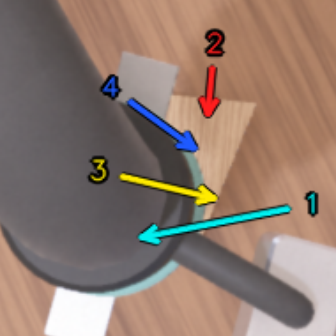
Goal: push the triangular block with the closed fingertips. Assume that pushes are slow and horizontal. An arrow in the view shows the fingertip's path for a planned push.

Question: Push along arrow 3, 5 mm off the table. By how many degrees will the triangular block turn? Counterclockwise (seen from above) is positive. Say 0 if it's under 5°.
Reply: 29

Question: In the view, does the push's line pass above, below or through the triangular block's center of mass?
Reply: Below it

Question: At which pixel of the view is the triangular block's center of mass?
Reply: (203, 152)

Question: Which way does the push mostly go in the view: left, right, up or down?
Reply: right
